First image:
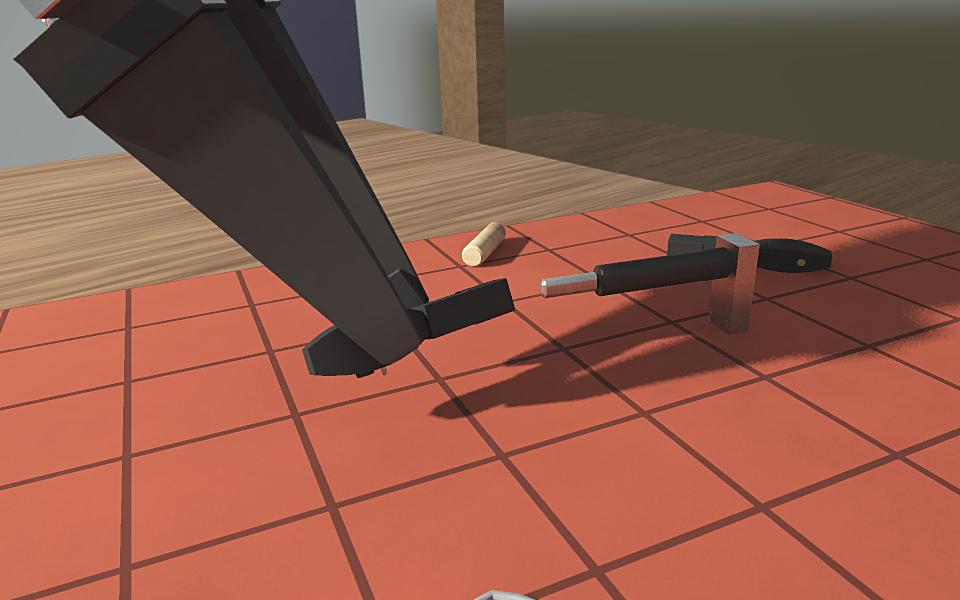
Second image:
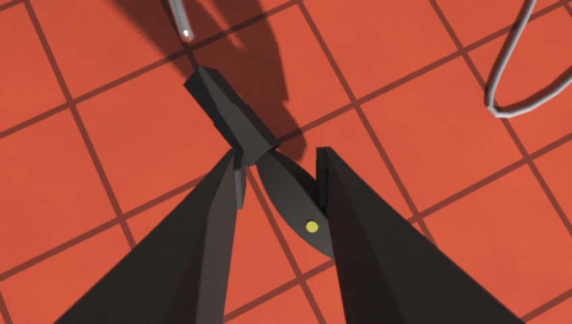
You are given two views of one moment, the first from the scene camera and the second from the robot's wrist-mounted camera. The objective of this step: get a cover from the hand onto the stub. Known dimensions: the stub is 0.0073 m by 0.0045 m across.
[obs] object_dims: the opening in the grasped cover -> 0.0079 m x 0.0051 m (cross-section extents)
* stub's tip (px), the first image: (541, 289)
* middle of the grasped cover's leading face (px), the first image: (504, 295)
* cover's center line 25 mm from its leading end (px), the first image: (446, 314)
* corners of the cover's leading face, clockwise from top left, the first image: (492, 280), (506, 277), (516, 310), (501, 312)
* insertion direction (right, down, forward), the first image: [0.96, -0.14, 0.25]
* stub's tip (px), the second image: (188, 39)
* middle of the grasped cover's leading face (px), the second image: (200, 76)
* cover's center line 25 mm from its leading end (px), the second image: (245, 132)
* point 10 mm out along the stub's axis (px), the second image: (196, 65)
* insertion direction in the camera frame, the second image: [-0.33, -0.93, 0.15]
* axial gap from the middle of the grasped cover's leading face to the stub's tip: 14 mm
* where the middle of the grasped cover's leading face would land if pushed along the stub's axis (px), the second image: (188, 39)
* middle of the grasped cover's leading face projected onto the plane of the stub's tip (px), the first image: (541, 289)
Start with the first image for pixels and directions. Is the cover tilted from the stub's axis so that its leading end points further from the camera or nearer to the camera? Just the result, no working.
further
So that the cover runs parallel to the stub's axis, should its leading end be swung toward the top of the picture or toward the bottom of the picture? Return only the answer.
down
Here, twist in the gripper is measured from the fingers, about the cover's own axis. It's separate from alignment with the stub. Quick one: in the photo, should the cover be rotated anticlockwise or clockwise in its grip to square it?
It should be rotated clockwise in its grip.
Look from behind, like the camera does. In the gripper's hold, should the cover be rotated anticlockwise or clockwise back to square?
It should be rotated clockwise by 23 degrees.
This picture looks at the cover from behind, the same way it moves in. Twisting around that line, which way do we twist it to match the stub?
Clockwise.
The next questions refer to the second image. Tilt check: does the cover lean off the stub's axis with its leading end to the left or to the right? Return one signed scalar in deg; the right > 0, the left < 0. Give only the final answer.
-20
